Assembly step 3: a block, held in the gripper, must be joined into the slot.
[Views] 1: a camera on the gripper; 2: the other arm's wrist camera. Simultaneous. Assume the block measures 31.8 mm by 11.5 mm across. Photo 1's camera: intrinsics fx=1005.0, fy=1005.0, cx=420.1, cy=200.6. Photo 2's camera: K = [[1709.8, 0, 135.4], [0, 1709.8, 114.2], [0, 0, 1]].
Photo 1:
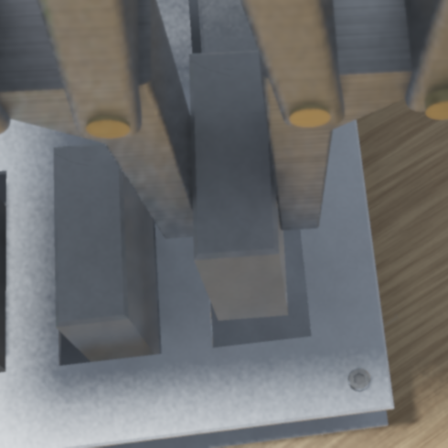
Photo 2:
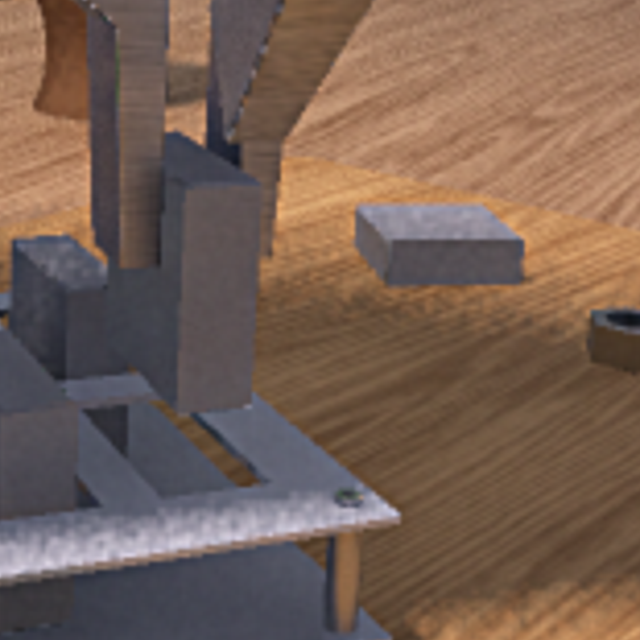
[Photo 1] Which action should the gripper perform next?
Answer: Roll the block 2° counterclockwise, as seen from its top. Then slide it straight in.
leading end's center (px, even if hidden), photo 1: [249, 229]
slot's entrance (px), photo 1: [253, 241]
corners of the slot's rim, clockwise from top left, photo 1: [199, 152], [291, 144], [311, 336], [212, 347]
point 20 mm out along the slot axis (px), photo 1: [245, 202]
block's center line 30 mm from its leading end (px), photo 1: [234, 159]
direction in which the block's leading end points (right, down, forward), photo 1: [-0.09, 0.36, 0.93]
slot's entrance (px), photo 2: [167, 440]
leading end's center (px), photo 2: [174, 373]
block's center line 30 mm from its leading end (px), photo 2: [182, 180]
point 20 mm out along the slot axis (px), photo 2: [172, 315]
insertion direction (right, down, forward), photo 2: [-0.03, 0.98, 0.21]
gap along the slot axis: 11.3 mm
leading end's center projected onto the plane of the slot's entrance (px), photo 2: [171, 444]
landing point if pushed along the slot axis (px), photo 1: [254, 250]

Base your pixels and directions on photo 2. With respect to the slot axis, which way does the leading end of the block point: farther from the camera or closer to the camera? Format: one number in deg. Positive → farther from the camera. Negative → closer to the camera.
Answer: 0

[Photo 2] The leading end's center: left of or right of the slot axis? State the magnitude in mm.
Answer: right, 0.6 mm

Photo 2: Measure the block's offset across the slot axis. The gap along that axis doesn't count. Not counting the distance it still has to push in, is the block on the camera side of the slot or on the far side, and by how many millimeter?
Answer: On the camera side, 1.5 mm.

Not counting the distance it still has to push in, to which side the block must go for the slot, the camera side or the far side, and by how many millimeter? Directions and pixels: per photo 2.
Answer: To the far side, 1.5 mm.
